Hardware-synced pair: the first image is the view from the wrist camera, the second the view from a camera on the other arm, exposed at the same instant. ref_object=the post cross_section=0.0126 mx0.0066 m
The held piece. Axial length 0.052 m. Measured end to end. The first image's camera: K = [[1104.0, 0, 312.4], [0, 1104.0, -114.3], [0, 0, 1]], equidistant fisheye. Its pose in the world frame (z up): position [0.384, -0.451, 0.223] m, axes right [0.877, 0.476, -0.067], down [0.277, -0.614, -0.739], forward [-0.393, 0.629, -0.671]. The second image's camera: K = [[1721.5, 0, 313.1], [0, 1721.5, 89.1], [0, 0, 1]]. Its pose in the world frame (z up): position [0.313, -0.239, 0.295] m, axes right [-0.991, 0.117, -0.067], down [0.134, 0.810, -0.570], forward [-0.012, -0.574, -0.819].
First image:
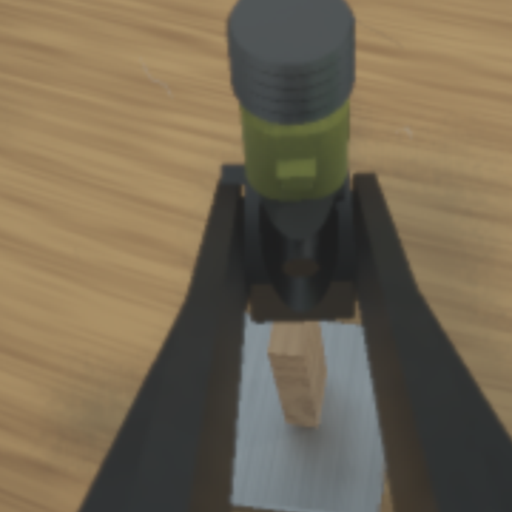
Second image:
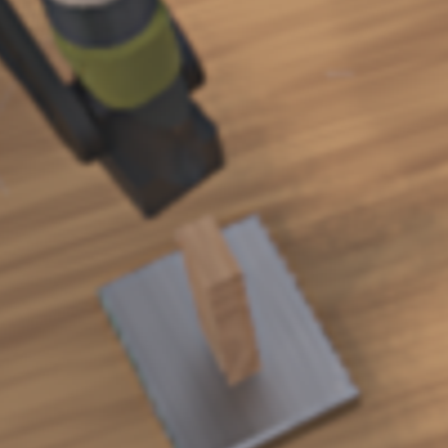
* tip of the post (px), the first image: (291, 322)
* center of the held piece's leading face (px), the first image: (300, 262)
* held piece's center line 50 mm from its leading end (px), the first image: (290, 28)
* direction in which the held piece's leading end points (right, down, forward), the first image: [0.01, 0.79, 0.61]
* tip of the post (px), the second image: (208, 250)
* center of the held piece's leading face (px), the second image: (148, 146)
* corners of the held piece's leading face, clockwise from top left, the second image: (68, 127), (148, 72), (230, 165), (148, 224)
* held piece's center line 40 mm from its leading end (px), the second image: (103, 6)
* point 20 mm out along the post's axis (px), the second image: (193, 187)
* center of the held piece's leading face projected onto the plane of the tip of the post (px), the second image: (175, 245)
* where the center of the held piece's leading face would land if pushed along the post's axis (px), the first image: (314, 343)
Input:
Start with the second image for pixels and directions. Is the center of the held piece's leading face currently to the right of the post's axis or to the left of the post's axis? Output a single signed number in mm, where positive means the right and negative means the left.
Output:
-5.2
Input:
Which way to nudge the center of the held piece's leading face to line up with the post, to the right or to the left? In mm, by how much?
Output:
right, 5.2 mm
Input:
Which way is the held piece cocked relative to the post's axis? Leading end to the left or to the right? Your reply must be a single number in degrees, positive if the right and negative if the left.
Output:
1.3
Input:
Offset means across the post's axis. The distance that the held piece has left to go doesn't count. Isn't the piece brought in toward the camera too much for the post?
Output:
No
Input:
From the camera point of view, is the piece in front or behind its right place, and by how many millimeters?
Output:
Behind, 2.6 mm
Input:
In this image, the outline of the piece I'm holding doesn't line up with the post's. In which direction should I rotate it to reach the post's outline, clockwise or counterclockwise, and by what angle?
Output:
Clockwise, 11.0°.
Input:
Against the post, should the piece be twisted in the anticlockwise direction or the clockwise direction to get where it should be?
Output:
clockwise
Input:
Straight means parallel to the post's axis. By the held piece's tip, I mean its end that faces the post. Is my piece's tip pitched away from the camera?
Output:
Yes.
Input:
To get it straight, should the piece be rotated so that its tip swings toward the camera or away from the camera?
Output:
Toward the camera
